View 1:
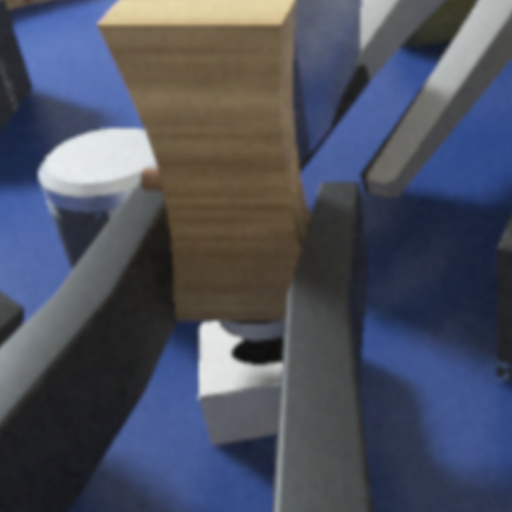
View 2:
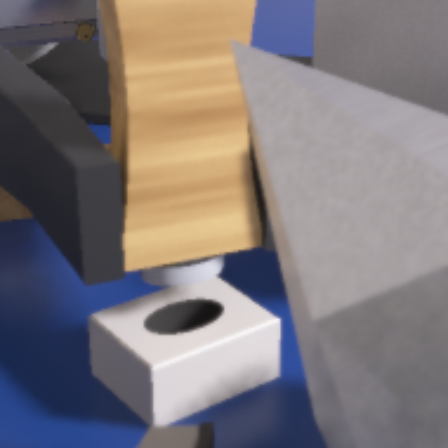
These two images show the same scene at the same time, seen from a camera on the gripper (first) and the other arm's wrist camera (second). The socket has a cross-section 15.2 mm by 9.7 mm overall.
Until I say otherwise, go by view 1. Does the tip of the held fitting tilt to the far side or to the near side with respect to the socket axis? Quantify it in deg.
0°

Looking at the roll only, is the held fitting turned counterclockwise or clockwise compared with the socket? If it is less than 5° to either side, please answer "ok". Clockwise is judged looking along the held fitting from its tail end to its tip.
Clockwise

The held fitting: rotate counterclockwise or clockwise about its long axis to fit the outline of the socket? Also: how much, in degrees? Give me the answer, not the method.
Counterclockwise, 14°

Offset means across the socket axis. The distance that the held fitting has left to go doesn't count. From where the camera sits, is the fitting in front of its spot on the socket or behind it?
in front

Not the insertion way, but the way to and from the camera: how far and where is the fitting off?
1.8 mm too close to the camera

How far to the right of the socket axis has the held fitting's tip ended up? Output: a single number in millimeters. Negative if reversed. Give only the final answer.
-1.2
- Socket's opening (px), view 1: (272, 346)
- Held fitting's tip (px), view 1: (261, 323)
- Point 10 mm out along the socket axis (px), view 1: (264, 304)
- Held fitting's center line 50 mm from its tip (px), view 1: (210, 60)
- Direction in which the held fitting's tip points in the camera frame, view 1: [0.00, 0.82, 0.58]
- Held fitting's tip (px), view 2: (182, 272)
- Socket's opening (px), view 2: (184, 316)
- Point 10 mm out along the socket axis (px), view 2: (183, 265)
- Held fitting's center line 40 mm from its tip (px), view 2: (177, 41)
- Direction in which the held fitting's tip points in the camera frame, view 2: [-0.03, 0.87, 0.50]
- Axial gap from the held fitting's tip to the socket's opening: 7.4 mm
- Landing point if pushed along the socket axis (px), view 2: (183, 309)
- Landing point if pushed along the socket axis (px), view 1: (267, 354)

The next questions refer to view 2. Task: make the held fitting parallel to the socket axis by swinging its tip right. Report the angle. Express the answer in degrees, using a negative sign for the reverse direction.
0

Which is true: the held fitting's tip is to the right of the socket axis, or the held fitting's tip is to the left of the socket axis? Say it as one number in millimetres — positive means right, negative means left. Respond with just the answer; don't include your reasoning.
-0.2
